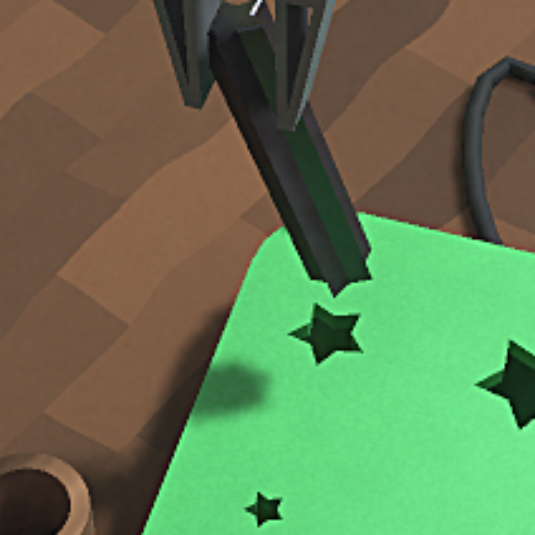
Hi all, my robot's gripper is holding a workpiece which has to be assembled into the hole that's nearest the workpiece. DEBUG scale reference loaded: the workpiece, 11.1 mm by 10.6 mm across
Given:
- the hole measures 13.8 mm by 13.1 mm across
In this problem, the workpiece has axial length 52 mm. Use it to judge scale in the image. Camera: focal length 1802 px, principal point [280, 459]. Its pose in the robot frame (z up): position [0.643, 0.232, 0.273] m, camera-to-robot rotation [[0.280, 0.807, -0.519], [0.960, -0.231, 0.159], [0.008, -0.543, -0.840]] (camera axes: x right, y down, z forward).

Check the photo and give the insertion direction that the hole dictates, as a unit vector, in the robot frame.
[0.00, 0.00, -1.00]
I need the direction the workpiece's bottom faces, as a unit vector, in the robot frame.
[0.20, 0.29, -0.93]
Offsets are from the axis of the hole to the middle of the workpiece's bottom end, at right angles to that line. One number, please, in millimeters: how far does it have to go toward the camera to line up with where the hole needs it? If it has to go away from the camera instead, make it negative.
-5.2 mm
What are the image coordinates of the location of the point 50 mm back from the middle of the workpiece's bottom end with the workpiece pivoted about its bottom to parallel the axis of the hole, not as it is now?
[358, 44]
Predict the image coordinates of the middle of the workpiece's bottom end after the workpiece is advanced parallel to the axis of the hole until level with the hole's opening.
[339, 358]
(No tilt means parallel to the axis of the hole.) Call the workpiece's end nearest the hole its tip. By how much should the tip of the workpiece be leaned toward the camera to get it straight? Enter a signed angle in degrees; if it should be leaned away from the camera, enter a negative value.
-6°
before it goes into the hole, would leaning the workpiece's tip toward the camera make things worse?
yes
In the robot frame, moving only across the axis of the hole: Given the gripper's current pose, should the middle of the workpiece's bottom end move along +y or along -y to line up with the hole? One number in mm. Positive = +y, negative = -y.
-0.3
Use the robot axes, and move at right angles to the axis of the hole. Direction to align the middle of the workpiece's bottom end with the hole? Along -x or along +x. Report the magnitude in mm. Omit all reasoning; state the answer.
-x, 5.6 mm
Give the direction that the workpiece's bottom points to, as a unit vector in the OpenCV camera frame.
[0.33, 0.60, 0.73]
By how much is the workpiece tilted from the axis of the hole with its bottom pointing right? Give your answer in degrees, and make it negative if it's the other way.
20
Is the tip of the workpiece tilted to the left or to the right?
The tip is tilted to the right.
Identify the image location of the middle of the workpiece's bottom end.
[344, 272]
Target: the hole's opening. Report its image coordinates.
[328, 333]
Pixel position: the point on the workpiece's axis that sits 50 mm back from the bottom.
[237, 32]
